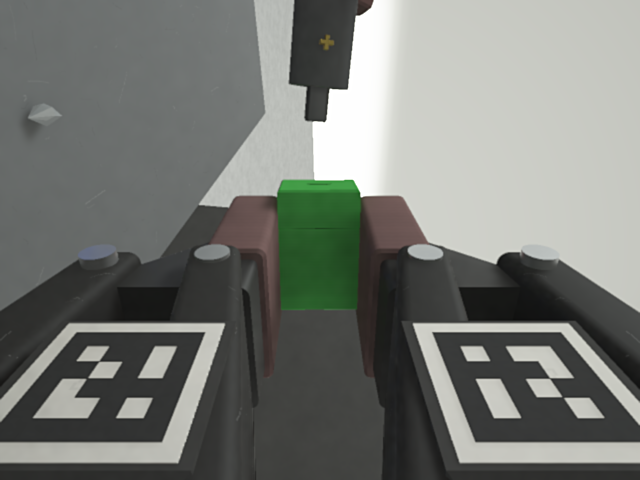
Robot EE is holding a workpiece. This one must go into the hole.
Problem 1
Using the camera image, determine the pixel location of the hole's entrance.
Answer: (318, 184)
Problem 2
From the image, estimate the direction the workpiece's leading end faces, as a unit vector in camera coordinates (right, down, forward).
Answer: [-0.09, 0.95, 0.29]
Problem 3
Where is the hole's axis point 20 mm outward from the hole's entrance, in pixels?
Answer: (318, 71)
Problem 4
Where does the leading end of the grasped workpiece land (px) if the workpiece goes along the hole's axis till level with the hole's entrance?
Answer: (315, 182)
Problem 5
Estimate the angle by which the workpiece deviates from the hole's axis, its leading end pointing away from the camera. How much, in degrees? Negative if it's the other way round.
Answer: -2
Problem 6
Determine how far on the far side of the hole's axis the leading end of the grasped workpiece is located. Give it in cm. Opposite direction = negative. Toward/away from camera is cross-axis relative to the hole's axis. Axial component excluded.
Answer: 0.14
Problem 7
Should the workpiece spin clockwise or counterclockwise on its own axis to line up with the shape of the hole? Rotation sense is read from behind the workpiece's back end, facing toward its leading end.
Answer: clockwise
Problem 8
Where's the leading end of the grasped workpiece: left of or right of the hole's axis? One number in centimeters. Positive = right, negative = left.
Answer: -0.05
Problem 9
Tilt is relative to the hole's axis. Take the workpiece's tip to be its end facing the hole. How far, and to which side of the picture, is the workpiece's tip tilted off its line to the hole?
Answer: 5° to the left
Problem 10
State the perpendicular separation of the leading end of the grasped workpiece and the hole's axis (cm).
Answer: 0.15 cm
